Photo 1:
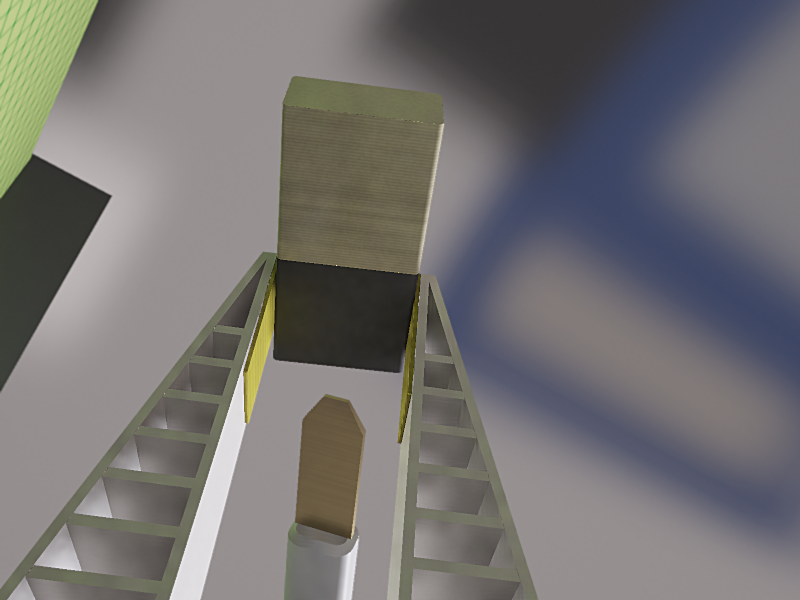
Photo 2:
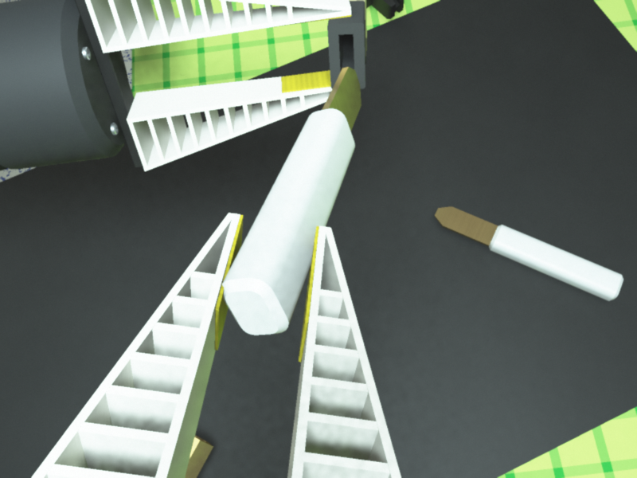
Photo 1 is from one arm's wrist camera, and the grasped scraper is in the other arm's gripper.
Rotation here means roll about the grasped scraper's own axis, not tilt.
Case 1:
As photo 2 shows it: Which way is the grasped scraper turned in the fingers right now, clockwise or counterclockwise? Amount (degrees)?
27 degrees counterclockwise
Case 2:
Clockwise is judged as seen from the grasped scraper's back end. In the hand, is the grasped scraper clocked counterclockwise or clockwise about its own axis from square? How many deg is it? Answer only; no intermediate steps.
27 degrees counterclockwise
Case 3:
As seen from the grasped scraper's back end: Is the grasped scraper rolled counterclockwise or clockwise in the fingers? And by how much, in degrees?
27 degrees counterclockwise
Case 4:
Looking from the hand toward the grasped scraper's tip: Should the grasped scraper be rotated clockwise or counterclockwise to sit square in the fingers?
Clockwise
